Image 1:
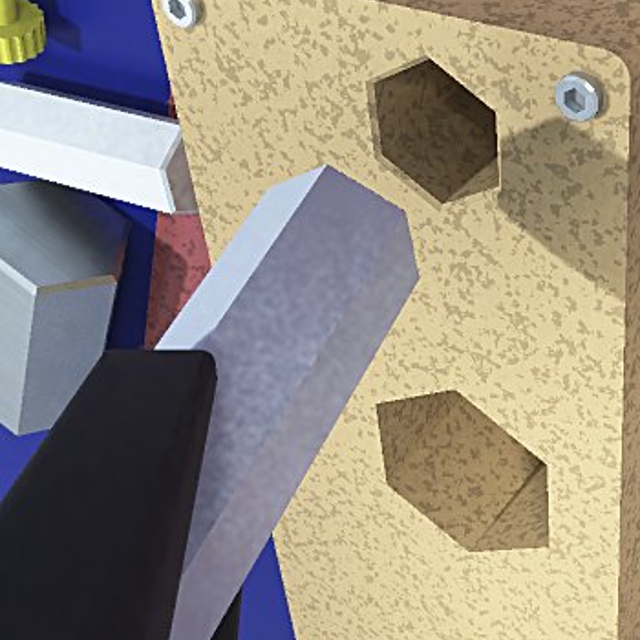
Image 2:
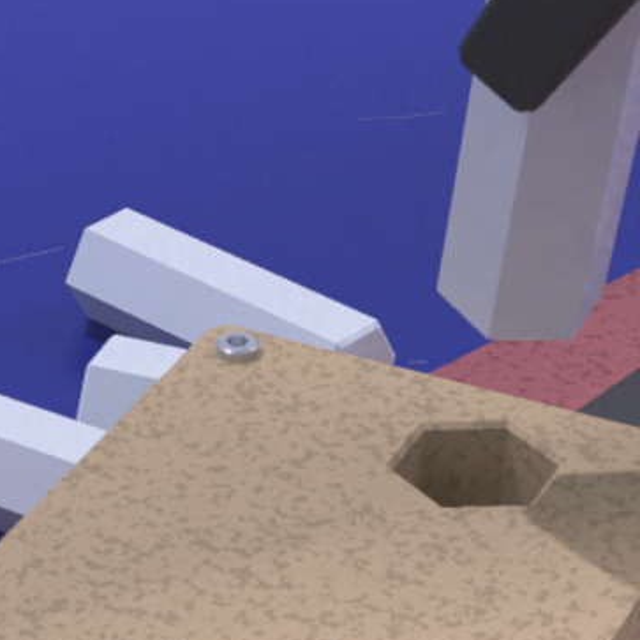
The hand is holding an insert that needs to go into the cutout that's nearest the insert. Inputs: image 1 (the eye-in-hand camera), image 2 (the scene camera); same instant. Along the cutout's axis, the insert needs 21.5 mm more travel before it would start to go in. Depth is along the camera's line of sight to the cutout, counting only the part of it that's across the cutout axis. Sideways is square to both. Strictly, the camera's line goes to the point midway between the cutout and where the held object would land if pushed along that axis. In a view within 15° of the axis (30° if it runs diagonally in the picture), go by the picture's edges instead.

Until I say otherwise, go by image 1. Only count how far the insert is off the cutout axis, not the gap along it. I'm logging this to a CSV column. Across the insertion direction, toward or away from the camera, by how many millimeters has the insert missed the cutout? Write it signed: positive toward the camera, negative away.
3.0

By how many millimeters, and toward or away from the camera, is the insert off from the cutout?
3.0 mm toward the camera.

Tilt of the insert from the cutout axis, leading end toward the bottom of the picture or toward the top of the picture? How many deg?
11° up

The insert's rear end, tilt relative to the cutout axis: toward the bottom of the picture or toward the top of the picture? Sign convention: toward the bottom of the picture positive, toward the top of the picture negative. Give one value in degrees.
11
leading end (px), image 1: (347, 229)
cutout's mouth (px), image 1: (433, 137)
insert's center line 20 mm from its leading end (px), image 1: (258, 366)
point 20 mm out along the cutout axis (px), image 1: (333, 226)
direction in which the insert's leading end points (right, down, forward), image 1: [0.37, -0.74, 0.55]
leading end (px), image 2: (519, 296)
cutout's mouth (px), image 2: (476, 462)
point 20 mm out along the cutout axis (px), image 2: (487, 307)
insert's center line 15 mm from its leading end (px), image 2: (540, 186)
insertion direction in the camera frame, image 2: [0.03, 0.84, 0.55]
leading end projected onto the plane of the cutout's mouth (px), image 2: (505, 463)
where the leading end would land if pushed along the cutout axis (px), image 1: (454, 132)

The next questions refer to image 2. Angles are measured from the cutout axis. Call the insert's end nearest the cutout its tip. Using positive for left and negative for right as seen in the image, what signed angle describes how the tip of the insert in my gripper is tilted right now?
5°

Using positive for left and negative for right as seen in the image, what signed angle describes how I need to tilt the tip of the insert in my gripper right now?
-5°
